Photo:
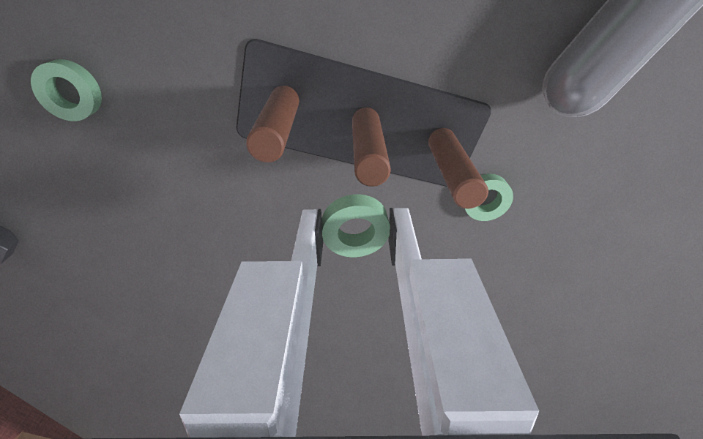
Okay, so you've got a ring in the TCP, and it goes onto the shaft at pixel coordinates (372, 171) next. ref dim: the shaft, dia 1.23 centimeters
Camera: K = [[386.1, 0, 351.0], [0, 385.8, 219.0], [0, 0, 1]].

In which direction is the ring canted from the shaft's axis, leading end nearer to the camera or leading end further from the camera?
nearer

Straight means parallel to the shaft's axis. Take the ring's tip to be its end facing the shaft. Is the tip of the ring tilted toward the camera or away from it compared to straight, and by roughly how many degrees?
Toward the camera, 6.3°

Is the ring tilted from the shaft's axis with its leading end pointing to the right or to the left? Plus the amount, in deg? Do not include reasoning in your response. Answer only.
left, 3.7°

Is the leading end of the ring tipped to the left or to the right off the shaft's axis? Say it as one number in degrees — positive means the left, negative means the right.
3.7

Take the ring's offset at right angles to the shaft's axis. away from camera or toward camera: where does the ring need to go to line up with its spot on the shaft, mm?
toward camera, 18.2 mm

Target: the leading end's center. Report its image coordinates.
[354, 220]

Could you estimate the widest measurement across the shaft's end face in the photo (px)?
32 px

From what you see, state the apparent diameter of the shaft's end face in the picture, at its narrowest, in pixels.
28 px

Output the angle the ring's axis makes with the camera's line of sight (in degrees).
40.1°

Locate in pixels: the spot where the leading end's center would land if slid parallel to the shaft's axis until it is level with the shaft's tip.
[354, 218]

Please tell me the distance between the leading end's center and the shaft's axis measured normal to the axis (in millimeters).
19.7 mm
